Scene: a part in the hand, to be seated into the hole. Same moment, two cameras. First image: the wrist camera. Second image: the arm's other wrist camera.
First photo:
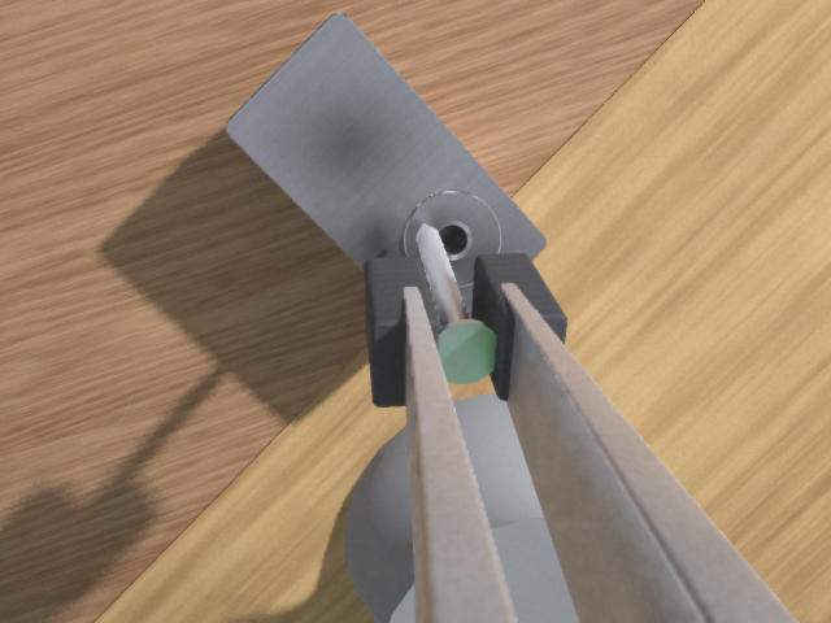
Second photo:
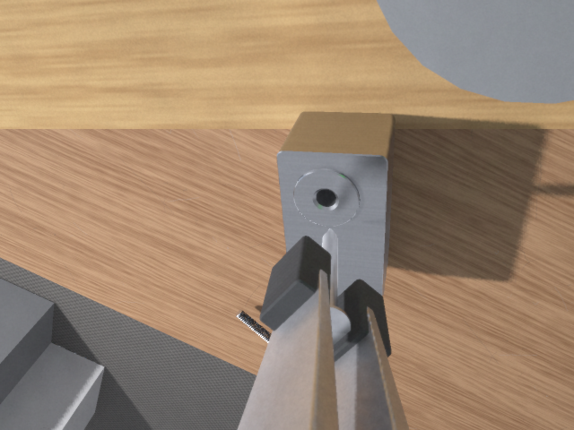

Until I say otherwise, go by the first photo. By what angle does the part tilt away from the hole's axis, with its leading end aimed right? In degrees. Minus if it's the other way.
-1.1

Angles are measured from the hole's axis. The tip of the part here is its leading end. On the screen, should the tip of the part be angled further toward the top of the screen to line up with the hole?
No

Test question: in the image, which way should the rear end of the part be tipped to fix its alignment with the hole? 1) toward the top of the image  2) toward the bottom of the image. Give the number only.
1

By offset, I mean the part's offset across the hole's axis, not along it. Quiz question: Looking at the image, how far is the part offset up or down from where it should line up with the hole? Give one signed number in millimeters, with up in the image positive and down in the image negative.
+4.3 mm

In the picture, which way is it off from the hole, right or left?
left

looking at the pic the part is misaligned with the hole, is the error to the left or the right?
to the left
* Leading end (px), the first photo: x=423, y=224
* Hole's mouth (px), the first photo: x=453, y=240
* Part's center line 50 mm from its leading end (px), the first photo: x=459, y=337
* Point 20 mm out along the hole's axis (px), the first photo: x=466, y=252
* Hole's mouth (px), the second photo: x=325, y=199
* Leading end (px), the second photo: x=330, y=229
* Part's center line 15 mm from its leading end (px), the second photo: x=329, y=249
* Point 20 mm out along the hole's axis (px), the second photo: x=313, y=234
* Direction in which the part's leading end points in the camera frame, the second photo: [0.10, -0.39, 0.92]
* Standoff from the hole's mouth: 5.6 mm
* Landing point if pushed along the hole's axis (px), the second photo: x=333, y=220
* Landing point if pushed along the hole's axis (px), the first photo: x=421, y=222

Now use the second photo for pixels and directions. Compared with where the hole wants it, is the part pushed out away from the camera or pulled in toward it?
Pushed out

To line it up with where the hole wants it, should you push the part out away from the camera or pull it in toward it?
Pull in

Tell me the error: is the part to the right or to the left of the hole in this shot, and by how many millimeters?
To the right, 4.7 millimeters

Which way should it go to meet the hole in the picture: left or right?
Left
